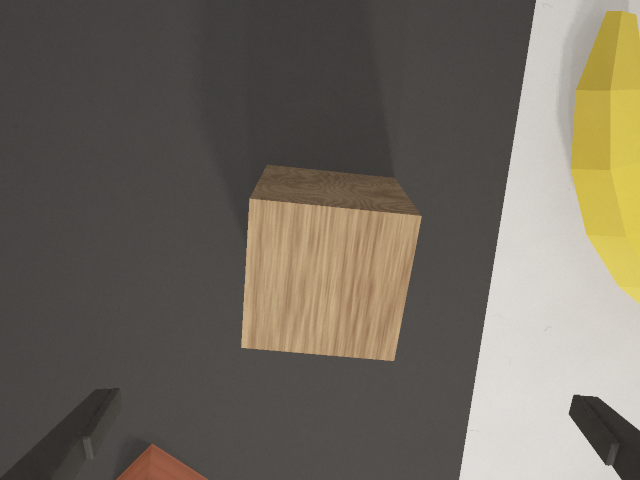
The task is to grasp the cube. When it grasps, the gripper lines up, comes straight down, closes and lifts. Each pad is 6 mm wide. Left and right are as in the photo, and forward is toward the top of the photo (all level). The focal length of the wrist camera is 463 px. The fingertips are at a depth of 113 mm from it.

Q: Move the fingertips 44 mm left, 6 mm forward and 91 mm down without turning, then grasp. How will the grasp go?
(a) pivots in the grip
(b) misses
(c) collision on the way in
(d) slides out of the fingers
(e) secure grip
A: c

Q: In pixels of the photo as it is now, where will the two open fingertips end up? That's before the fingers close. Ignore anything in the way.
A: [100, 243] and [360, 248]
